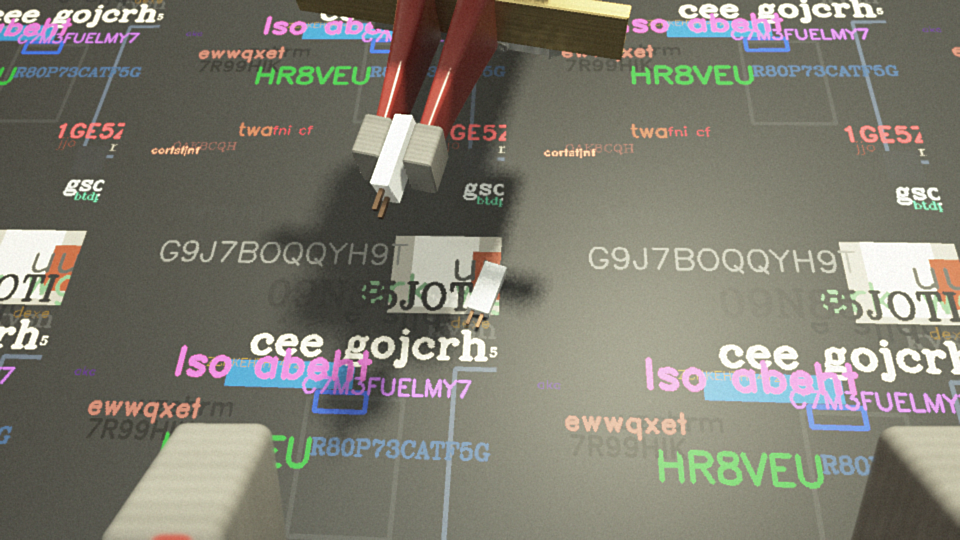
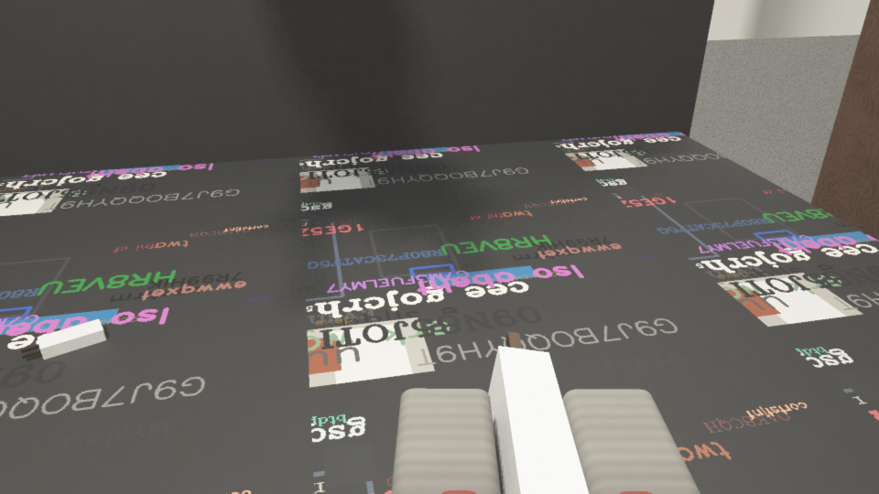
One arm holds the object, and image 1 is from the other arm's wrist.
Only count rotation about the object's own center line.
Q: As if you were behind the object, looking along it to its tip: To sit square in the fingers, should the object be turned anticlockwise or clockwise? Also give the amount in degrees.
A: anticlockwise, 8°
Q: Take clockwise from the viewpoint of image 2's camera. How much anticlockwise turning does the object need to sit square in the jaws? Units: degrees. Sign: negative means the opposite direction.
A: +8
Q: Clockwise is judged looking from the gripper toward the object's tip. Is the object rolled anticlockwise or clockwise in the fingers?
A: clockwise
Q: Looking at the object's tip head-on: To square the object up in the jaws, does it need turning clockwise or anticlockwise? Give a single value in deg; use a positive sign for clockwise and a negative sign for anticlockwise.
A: +8
